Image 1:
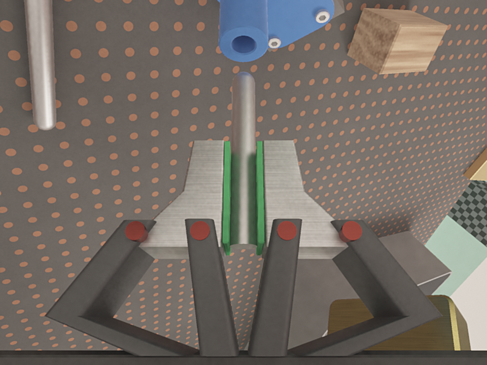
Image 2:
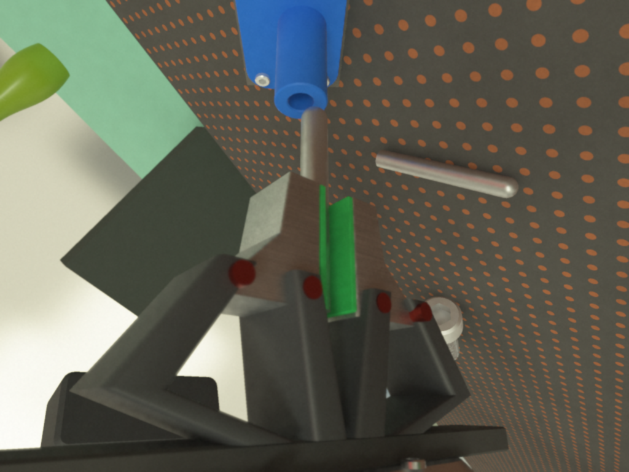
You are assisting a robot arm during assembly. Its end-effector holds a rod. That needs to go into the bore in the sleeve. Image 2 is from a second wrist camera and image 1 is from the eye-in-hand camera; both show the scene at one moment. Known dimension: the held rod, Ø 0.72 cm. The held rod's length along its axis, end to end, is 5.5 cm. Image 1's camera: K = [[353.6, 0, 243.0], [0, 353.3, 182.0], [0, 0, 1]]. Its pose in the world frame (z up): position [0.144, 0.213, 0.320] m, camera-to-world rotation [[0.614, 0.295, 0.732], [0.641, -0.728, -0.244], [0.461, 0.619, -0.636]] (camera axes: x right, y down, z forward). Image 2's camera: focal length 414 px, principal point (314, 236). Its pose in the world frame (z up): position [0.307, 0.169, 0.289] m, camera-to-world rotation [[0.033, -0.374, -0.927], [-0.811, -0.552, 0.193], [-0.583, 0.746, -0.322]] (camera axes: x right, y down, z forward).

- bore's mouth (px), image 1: (243, 45)
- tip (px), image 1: (243, 74)
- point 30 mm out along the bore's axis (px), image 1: (243, 130)
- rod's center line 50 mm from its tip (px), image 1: (243, 227)
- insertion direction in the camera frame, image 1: [0.00, -0.93, 0.37]
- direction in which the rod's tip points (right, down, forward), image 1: [0.00, -0.93, 0.37]
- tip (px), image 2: (314, 109)
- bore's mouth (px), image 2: (300, 102)
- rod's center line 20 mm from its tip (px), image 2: (314, 173)
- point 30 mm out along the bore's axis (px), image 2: (299, 195)
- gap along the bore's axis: 6.1 mm
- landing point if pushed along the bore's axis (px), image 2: (314, 91)
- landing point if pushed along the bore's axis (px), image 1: (243, 59)

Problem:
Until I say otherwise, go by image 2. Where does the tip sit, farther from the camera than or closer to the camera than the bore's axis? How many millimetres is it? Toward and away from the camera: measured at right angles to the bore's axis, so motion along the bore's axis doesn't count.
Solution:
closer, 4.7 mm

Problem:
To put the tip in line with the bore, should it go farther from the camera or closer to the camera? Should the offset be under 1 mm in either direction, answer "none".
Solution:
farther

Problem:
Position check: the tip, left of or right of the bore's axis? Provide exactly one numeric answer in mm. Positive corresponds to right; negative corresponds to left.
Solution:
3.8

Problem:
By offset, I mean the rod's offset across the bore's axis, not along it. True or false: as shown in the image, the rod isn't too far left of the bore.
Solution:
True
